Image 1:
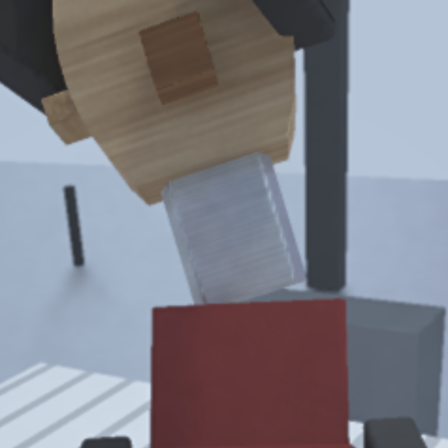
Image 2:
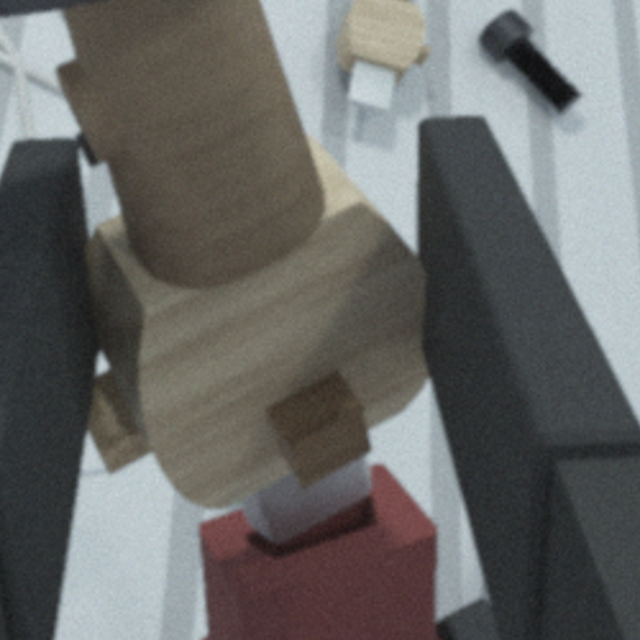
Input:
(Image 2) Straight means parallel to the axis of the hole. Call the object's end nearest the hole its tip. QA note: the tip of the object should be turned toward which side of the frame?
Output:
Left

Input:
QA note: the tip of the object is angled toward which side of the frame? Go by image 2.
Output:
Right

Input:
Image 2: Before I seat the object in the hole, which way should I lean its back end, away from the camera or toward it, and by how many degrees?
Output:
Away from the camera, by 18 degrees.
